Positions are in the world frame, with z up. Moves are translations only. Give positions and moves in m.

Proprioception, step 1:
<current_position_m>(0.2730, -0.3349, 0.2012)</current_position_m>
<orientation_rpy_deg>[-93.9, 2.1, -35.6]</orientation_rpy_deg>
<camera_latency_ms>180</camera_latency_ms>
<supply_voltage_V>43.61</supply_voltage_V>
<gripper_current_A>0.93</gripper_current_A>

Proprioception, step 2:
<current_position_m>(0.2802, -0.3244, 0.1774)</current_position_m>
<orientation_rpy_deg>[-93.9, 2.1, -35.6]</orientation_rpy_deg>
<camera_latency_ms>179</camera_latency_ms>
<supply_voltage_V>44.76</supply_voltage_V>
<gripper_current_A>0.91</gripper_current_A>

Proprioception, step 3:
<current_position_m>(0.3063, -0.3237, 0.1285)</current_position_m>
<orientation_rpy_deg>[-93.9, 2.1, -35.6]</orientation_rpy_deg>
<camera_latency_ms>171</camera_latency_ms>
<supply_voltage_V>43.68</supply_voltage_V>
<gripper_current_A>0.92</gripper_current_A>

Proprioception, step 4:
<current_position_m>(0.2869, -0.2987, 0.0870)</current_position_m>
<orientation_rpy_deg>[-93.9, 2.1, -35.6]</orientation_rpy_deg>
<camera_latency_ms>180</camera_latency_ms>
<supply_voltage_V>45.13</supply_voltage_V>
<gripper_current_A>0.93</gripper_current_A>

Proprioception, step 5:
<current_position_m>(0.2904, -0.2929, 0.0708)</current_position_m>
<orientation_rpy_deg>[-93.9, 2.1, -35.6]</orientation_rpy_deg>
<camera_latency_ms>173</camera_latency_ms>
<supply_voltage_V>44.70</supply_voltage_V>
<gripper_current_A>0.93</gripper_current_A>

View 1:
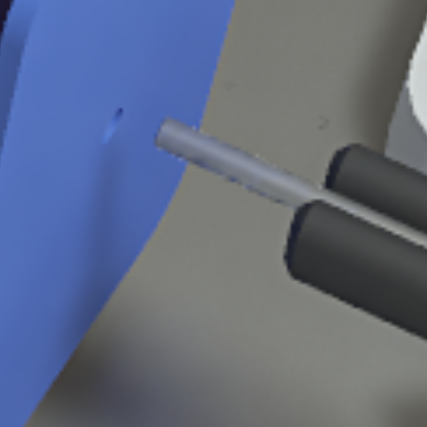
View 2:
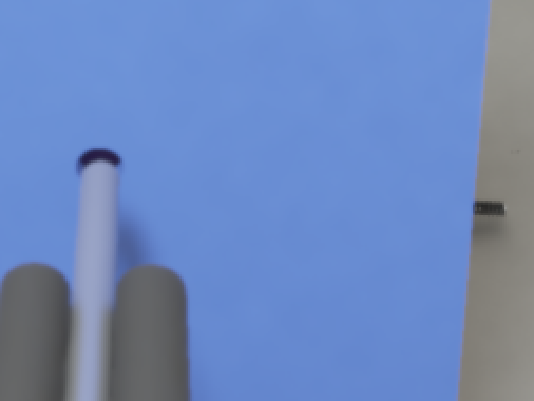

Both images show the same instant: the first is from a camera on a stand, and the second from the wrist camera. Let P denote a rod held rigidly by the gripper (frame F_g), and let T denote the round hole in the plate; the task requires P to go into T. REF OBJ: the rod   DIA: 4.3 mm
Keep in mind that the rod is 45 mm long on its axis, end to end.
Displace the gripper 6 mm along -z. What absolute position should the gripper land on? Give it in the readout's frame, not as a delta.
(0.2904, -0.2929, 0.0648)
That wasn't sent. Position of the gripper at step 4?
(0.2869, -0.2987, 0.0870)
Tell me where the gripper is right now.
(0.2904, -0.2929, 0.0708)
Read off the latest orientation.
[-93.9, 2.1, -35.6]
